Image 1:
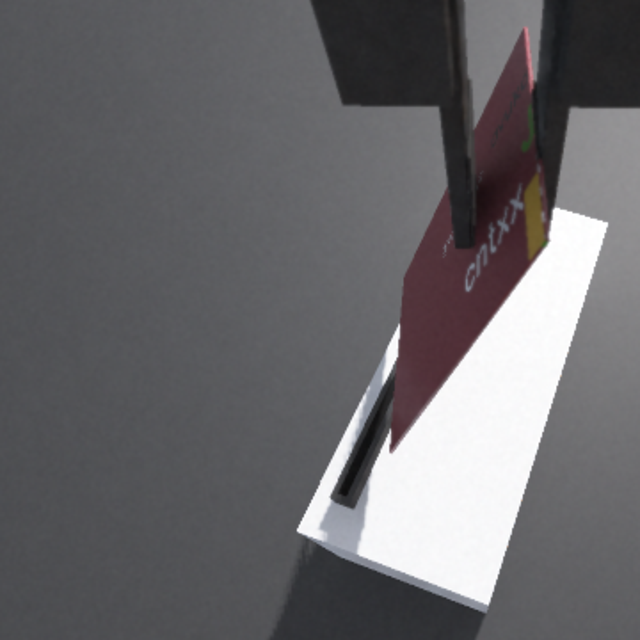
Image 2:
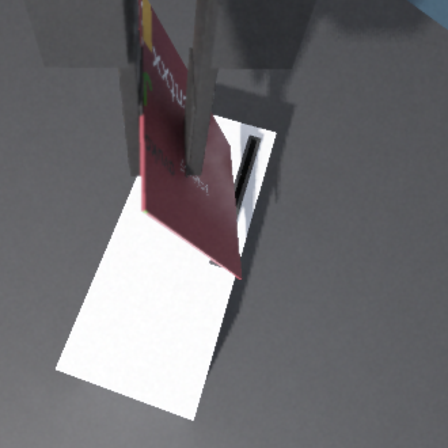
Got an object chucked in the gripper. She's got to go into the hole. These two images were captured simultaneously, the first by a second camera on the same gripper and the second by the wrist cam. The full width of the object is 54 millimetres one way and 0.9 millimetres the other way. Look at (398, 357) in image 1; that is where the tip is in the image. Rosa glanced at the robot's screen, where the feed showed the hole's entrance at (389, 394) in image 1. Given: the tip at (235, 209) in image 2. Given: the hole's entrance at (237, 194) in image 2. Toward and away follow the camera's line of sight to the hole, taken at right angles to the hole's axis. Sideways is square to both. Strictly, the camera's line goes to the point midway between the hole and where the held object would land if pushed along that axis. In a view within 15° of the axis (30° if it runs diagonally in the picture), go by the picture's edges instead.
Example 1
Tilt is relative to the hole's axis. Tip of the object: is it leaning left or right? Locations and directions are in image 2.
Right.
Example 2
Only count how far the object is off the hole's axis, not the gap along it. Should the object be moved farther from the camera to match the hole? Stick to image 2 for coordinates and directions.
Yes
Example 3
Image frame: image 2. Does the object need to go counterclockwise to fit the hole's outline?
No
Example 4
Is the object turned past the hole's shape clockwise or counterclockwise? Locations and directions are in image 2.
counterclockwise
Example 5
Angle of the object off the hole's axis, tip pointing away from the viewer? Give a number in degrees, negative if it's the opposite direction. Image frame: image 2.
+13
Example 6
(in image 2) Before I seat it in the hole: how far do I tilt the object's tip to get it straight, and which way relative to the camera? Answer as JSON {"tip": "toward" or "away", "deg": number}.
{"tip": "toward", "deg": 13}
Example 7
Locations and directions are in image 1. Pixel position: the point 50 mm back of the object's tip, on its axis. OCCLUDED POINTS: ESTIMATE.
(461, 246)
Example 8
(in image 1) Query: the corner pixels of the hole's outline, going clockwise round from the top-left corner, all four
(425, 309), (433, 311), (346, 496), (337, 493)
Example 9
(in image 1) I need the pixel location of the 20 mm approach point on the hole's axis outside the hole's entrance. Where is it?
(378, 364)
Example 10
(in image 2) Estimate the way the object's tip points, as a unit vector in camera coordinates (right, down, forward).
[0.35, 0.30, 0.89]
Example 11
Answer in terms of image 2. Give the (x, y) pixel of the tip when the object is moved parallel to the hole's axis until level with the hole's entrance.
(233, 214)
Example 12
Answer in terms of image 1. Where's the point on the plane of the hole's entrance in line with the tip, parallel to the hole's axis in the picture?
(400, 364)
